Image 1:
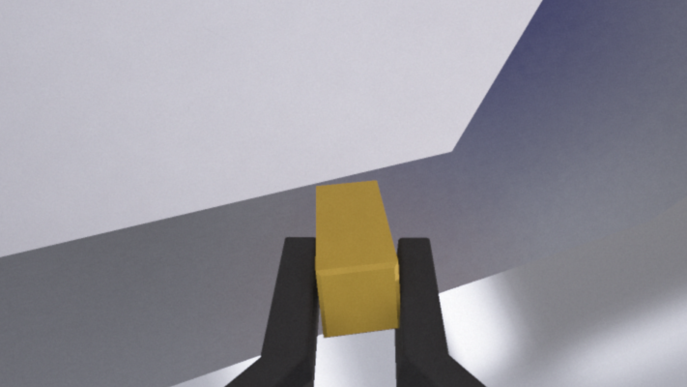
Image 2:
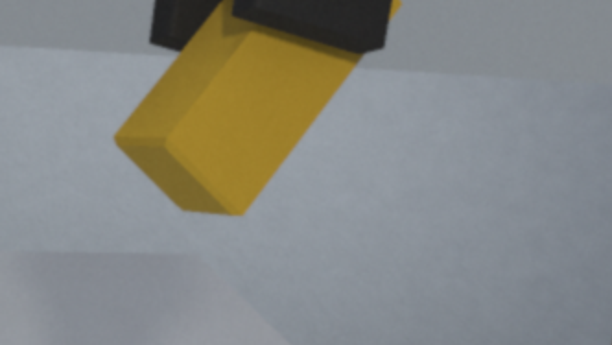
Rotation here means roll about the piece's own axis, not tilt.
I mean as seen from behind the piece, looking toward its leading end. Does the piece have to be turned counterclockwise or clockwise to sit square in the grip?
clockwise

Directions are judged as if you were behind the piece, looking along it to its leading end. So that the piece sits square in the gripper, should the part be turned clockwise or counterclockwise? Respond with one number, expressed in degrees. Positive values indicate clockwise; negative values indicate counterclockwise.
4.9
